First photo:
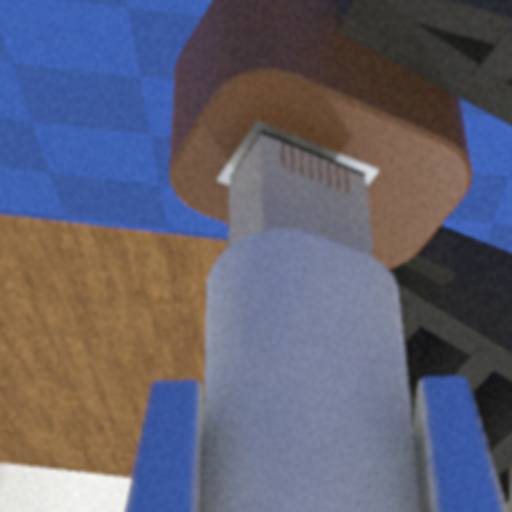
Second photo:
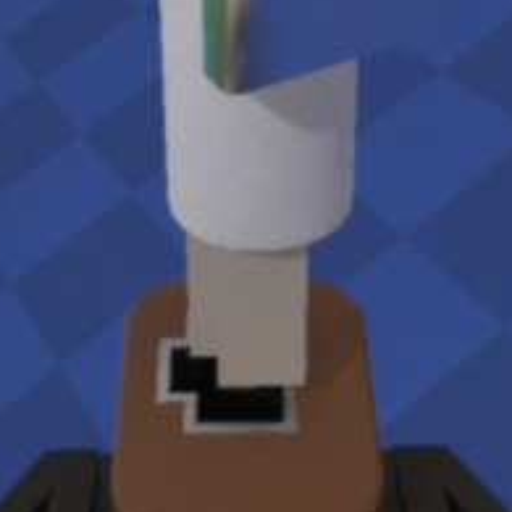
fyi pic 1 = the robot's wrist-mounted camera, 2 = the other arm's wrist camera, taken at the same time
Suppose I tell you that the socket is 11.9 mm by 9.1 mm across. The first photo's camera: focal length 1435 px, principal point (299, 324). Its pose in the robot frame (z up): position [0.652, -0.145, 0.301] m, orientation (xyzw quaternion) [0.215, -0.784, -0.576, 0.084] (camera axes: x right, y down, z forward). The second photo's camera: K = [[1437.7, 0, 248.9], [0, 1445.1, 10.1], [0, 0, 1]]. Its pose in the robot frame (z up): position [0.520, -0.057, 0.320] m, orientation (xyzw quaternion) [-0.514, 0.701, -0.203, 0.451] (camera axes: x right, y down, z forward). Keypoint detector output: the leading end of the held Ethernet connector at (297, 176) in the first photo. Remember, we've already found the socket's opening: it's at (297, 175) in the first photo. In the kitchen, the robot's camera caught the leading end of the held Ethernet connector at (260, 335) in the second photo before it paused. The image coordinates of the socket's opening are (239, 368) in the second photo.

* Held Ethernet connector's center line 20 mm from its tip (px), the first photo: (304, 328)
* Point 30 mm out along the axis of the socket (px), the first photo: (307, 408)
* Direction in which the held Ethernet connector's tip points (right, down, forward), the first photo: [-0.03, -0.73, 0.68]
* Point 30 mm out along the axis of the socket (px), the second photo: (235, 45)
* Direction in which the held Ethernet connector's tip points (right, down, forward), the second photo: [0.01, 0.87, 0.49]
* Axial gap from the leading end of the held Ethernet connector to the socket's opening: 2.5 mm
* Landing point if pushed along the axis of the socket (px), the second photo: (260, 359)
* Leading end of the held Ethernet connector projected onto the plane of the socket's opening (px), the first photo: (296, 160)
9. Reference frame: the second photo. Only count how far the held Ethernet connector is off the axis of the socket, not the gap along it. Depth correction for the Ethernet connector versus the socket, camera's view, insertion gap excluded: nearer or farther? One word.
nearer
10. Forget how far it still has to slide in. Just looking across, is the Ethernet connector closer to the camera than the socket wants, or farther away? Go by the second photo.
farther away
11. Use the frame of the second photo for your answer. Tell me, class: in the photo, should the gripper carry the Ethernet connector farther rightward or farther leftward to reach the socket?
It should carry it farther leftward.
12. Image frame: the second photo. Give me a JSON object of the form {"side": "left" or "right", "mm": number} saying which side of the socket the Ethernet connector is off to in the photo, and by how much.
{"side": "right", "mm": 1.6}
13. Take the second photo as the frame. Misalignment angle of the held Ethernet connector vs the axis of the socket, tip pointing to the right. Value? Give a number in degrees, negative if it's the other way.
0
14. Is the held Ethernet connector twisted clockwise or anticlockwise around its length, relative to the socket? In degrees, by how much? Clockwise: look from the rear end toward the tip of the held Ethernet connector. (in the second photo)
0 degrees
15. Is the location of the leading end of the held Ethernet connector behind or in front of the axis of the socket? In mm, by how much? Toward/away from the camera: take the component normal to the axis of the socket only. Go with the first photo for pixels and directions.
In front, 1.9 mm
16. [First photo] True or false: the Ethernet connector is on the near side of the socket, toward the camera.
True
